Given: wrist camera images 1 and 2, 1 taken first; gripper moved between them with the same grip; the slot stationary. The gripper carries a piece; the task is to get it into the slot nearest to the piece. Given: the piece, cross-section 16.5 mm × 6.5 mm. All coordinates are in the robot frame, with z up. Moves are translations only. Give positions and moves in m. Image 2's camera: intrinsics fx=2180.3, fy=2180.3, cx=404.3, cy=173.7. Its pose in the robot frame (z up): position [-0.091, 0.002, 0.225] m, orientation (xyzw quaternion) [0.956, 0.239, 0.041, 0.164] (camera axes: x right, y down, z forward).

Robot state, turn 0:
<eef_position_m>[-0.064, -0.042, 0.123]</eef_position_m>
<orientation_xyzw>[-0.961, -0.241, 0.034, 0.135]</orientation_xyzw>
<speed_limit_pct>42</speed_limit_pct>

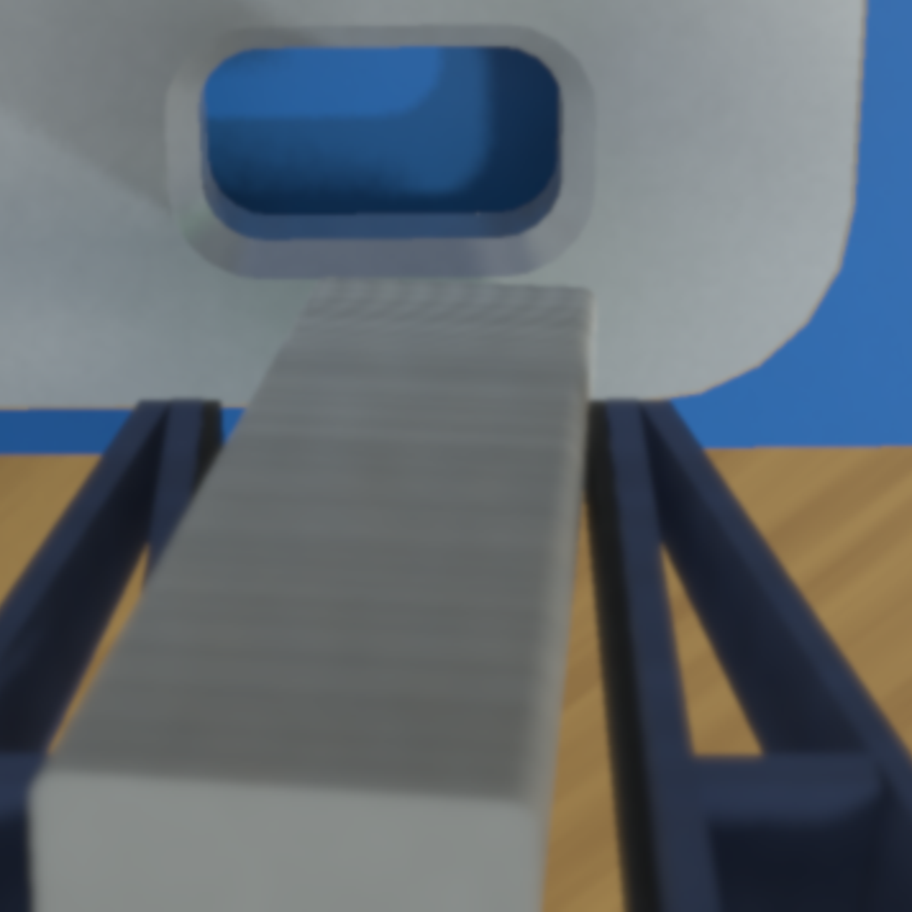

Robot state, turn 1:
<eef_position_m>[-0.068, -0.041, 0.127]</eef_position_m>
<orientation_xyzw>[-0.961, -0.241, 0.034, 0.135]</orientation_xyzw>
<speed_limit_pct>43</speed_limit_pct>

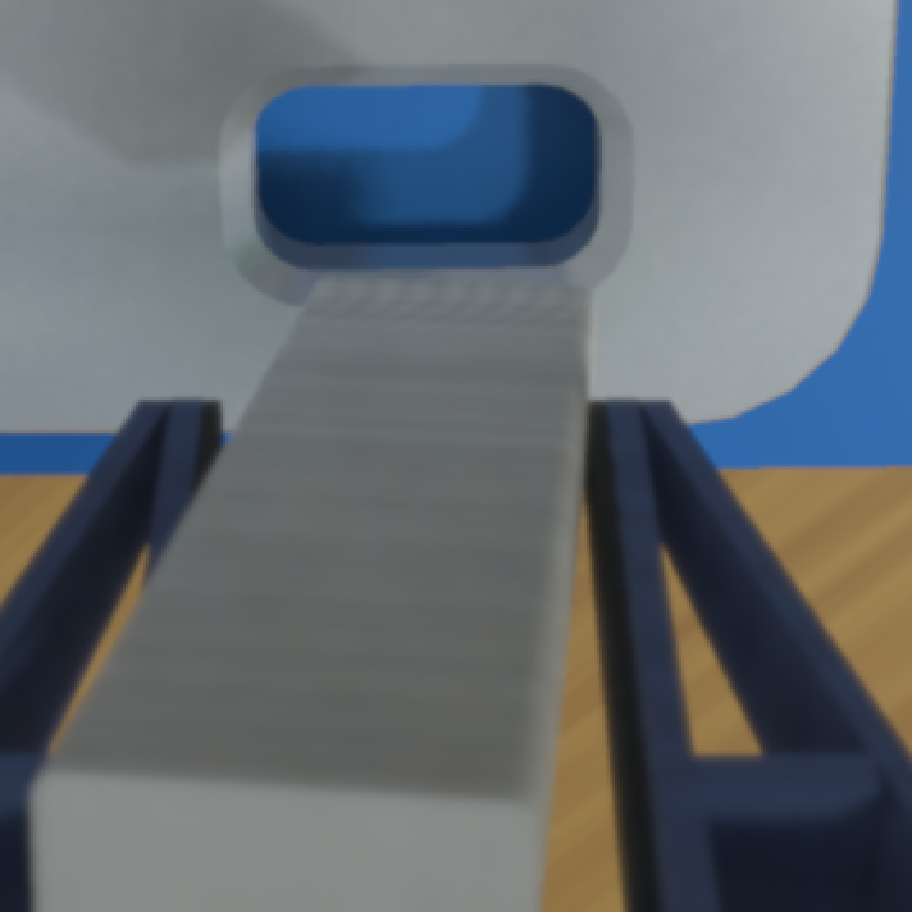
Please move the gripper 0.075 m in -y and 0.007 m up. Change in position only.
[0.000, -0.075, 0.007]
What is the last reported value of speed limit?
43%
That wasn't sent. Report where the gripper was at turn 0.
[-0.064, -0.042, 0.123]
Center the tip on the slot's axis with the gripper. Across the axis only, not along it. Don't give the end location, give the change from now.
[-0.003, 0.002, 0.000]
